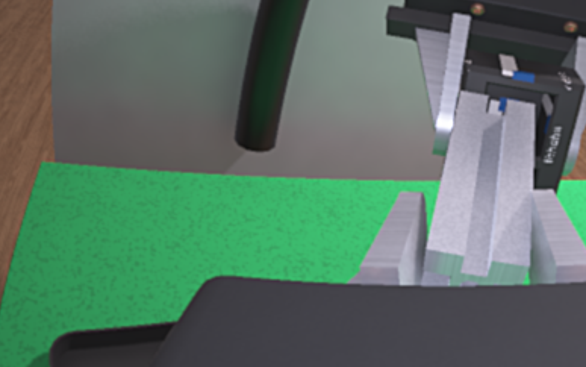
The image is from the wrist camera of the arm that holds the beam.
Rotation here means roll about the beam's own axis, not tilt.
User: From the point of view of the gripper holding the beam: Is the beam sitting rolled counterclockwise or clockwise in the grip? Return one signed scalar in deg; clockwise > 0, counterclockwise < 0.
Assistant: 9
